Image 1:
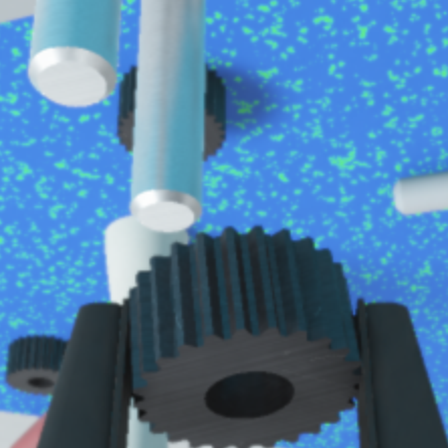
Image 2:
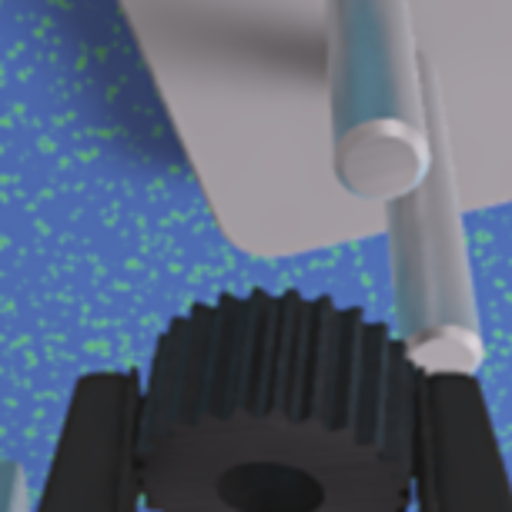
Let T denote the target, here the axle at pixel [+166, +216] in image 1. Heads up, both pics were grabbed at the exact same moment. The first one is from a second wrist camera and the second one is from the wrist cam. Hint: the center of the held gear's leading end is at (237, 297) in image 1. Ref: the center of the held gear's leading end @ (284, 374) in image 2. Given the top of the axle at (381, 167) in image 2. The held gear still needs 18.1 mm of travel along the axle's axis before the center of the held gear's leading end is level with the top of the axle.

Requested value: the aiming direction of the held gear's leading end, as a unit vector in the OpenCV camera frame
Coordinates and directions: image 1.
[-0.10, -0.81, 0.57]
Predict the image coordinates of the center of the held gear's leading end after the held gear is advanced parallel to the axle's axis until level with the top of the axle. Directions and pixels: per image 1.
(237, 167)
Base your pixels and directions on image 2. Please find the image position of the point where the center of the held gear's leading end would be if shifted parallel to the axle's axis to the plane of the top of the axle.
(284, 255)
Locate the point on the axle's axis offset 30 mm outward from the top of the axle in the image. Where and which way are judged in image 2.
(401, 377)
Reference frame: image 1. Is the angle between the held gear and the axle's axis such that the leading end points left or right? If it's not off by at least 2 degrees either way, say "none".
left
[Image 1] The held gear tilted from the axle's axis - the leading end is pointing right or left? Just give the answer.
left
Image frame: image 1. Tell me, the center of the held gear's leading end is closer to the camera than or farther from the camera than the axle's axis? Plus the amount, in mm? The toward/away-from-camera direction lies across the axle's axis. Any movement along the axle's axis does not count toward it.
closer, 11.6 mm
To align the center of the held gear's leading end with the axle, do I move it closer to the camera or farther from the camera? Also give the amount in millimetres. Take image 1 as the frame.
farther, 11.6 mm
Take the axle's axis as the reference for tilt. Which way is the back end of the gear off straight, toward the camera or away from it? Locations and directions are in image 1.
Toward the camera, by 9°.
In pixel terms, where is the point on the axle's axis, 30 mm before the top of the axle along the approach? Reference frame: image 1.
(158, 429)
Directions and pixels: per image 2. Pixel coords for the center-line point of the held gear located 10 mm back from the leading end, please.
(274, 461)
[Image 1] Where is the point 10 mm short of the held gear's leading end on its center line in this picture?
(246, 370)
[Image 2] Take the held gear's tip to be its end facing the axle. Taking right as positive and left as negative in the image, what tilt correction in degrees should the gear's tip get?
-6°
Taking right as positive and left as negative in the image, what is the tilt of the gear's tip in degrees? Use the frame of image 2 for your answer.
6°
